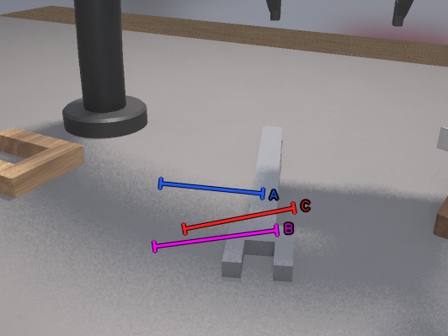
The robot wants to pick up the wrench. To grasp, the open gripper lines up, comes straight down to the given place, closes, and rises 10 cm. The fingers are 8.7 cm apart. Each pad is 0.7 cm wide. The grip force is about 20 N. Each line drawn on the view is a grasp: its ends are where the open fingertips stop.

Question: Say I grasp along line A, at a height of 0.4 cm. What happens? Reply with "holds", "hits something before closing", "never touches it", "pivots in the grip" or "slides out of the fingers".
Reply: hits something before closing
